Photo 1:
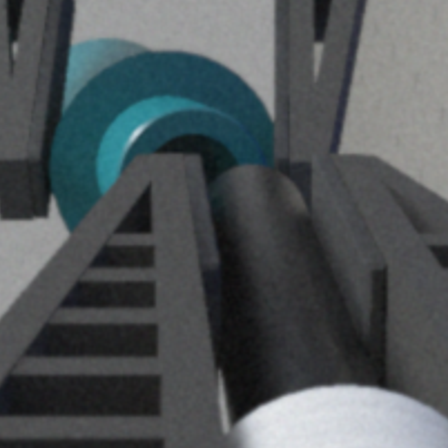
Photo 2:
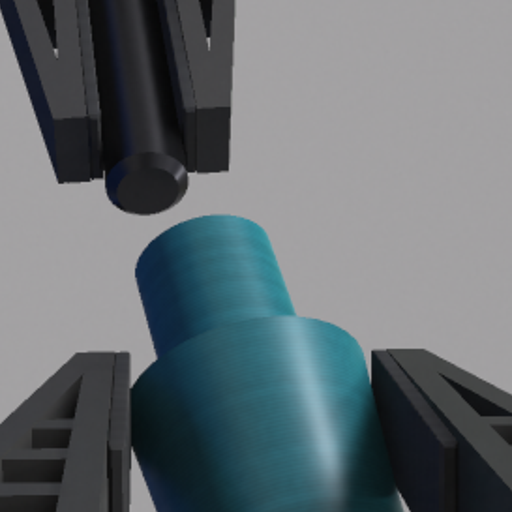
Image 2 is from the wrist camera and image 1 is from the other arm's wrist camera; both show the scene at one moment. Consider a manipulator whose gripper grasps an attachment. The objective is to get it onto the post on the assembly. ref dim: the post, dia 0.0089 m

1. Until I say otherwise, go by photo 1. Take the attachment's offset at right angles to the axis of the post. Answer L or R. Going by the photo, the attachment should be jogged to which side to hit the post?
R

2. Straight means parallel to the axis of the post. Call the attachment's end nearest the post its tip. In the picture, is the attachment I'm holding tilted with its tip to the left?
No

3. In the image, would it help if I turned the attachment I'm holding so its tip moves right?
No

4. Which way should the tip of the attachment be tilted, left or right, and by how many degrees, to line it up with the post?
Left, 7 degrees

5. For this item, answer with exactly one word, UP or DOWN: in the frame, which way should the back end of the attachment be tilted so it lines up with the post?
UP

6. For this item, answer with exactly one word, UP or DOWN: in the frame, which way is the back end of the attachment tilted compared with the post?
DOWN
